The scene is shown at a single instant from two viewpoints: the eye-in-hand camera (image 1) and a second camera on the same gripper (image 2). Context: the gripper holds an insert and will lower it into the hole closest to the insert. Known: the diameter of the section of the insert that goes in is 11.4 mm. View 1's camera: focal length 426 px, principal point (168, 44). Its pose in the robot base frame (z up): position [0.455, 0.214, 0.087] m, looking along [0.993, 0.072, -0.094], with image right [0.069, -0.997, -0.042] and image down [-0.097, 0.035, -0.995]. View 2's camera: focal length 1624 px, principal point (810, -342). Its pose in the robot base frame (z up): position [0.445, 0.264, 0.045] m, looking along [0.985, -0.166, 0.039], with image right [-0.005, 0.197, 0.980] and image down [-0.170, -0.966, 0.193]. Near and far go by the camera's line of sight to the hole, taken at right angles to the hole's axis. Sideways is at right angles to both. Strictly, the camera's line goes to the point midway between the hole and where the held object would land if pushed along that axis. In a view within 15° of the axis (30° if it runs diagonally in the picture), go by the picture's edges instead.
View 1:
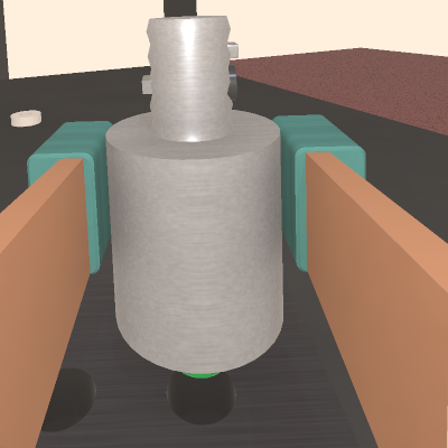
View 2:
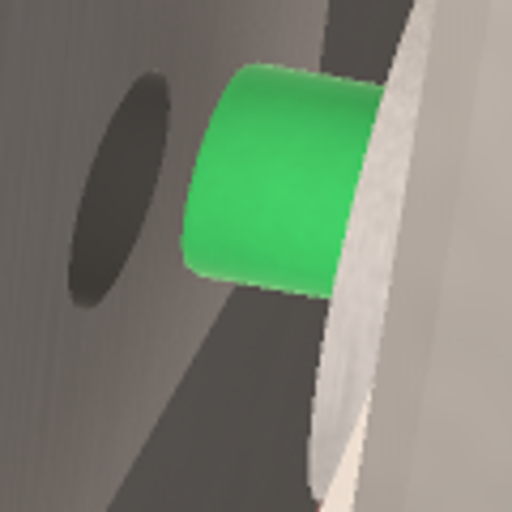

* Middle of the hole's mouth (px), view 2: (122, 187)
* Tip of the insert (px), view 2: (221, 165)
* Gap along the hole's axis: 3.8 mm
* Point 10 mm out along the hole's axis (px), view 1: (199, 338)

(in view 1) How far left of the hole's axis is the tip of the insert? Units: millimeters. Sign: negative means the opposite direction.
-0.1

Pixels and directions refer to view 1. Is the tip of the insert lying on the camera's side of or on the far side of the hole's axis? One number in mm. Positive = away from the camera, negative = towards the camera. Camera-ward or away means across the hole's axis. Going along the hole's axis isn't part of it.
+3.9
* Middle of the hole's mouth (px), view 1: (201, 390)
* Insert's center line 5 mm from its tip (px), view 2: (311, 181)
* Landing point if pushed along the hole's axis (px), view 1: (201, 371)
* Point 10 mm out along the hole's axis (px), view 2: (311, 221)
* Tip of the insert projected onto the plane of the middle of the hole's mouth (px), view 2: (151, 152)
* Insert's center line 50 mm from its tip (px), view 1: (190, 87)
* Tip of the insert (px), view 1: (200, 352)
